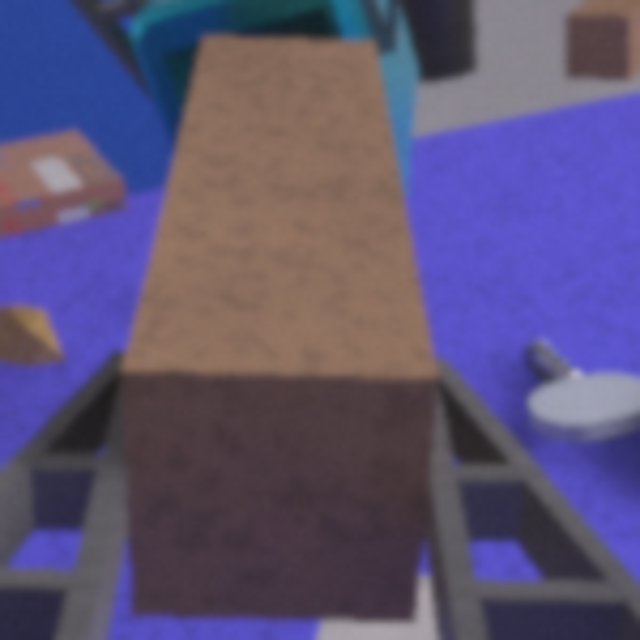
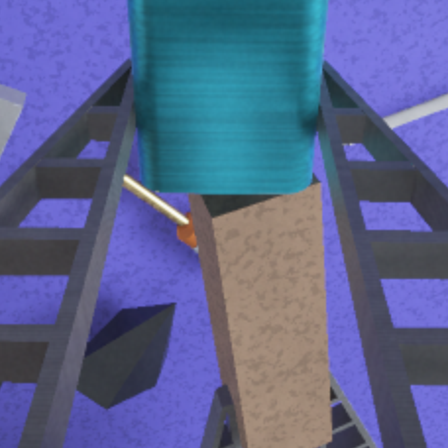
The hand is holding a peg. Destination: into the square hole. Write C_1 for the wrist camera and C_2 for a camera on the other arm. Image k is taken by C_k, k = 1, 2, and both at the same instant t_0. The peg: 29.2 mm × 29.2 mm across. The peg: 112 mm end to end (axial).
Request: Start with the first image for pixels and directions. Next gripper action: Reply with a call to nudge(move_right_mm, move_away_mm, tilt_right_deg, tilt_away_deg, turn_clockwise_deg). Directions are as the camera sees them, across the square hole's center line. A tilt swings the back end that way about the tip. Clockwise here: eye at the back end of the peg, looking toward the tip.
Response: nudge(-3.8, 2.8, -5, 4, -20)
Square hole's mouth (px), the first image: (268, 109)
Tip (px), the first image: (287, 120)
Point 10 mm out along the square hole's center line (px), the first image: (260, 129)
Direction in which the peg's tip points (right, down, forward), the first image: [0.00, -0.46, 0.89]
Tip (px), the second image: (246, 166)
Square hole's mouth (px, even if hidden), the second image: (229, 139)
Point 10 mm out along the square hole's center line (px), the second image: (228, 169)
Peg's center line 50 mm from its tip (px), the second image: (261, 295)
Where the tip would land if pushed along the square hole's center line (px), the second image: (247, 139)
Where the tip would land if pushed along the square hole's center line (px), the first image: (293, 103)
